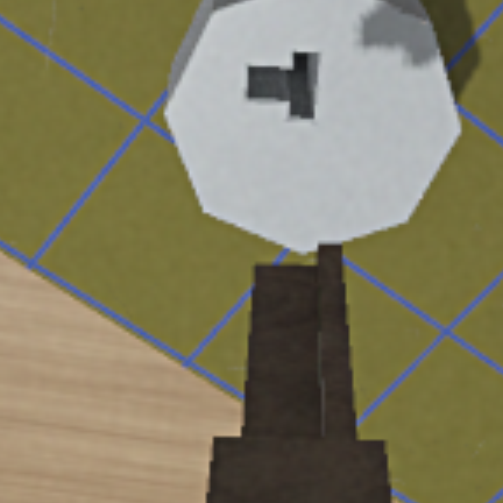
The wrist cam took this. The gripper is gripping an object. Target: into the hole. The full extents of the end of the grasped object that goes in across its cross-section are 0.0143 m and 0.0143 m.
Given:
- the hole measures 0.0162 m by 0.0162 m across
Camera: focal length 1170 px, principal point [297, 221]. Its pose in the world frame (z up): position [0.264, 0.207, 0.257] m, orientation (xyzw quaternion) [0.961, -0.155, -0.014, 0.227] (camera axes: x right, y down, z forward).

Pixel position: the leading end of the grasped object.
[296, 278]
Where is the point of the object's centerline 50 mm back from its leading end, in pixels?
[296, 456]
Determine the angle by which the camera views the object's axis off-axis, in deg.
27°
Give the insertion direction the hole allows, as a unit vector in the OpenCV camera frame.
[-0.04, -0.44, 0.90]
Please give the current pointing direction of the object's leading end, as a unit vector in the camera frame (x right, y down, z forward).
[0.00, -0.41, 0.91]
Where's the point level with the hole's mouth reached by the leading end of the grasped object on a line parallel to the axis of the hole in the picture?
[280, 99]
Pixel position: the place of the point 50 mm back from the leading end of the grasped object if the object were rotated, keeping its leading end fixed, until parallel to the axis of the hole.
[313, 466]
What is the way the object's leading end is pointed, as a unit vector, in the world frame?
[0.03, -0.05, -1.00]
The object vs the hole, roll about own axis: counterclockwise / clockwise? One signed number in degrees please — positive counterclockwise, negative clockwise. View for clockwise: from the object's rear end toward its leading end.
3
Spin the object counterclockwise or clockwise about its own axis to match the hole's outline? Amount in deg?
Clockwise, 3°
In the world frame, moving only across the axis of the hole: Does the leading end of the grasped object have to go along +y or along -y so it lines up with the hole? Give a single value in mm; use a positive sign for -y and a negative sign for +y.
-3.3
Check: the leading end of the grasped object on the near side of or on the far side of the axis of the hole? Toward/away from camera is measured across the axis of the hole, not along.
Far side
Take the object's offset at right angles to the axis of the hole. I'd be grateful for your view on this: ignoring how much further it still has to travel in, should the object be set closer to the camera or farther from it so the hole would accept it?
closer
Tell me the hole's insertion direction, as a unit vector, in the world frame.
[0.00, 0.00, -1.00]
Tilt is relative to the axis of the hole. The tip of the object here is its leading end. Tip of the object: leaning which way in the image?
Right
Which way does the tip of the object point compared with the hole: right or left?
Right
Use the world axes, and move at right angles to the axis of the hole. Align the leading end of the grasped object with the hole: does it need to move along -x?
No
